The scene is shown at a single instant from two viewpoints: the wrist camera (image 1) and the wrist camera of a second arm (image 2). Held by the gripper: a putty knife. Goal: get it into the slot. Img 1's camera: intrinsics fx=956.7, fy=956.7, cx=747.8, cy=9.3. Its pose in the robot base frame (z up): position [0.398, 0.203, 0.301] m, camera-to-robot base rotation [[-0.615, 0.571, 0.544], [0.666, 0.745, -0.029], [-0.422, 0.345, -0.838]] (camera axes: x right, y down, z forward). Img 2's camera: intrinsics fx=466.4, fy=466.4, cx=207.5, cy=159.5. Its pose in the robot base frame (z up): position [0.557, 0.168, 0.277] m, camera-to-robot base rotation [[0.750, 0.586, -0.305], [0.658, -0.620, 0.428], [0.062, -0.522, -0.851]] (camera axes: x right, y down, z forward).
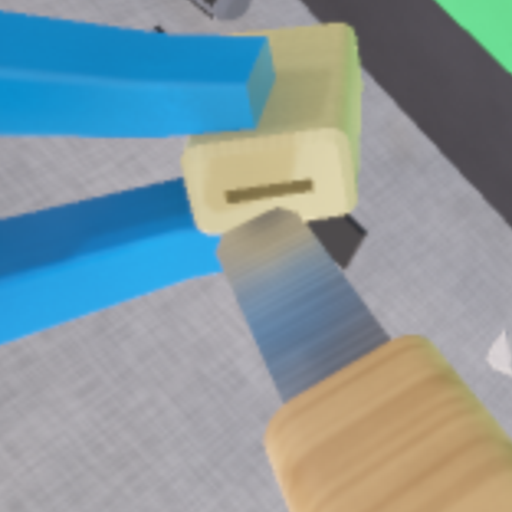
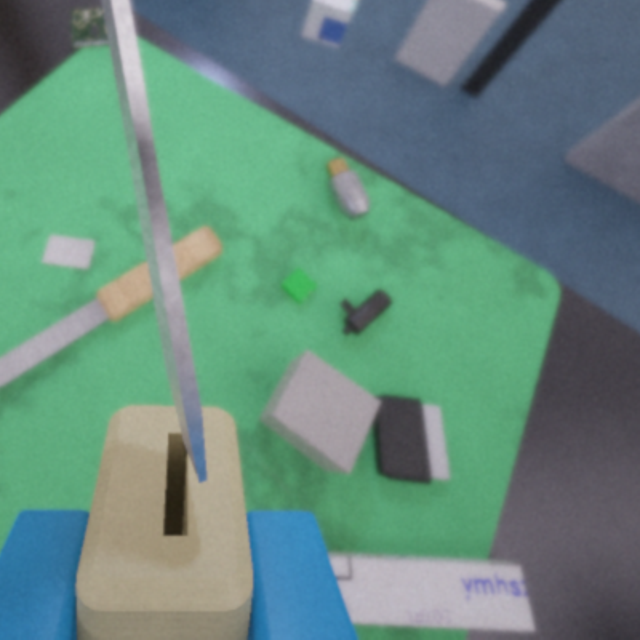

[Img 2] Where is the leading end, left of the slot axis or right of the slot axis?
Right
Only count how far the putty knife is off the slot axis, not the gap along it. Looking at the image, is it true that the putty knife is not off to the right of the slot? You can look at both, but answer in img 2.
No
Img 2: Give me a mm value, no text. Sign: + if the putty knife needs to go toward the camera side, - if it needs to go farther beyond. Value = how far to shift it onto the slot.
-3
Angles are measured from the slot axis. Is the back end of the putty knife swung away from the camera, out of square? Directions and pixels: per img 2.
Yes
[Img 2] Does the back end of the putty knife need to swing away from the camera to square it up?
No
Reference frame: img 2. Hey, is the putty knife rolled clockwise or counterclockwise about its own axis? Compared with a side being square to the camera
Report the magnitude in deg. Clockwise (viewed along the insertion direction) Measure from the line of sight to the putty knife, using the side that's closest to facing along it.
Counterclockwise, 6°
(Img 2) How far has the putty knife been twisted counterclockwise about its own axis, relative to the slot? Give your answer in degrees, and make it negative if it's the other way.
13
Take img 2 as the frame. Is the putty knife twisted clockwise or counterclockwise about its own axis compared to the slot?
Counterclockwise
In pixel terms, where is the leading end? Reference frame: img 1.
(251, 222)
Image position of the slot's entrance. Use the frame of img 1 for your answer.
(270, 191)
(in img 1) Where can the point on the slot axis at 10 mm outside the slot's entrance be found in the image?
(263, 224)
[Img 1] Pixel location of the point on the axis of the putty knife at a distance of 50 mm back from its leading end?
(320, 339)
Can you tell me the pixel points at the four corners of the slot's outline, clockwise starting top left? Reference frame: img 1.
(224, 191), (312, 178), (314, 191), (227, 204)
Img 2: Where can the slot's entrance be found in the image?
(176, 478)
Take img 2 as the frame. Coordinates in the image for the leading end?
(194, 459)
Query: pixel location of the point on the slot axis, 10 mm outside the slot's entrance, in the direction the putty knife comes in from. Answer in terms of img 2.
(180, 411)
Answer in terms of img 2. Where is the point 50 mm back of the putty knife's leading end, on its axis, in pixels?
(120, 42)
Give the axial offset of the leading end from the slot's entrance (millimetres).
6 mm
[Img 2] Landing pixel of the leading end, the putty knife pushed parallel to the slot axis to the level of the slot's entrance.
(192, 499)
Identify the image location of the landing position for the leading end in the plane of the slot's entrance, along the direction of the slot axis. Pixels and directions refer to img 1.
(255, 202)
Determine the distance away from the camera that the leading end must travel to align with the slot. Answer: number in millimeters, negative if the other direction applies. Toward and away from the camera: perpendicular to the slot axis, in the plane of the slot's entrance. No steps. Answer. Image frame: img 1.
-3
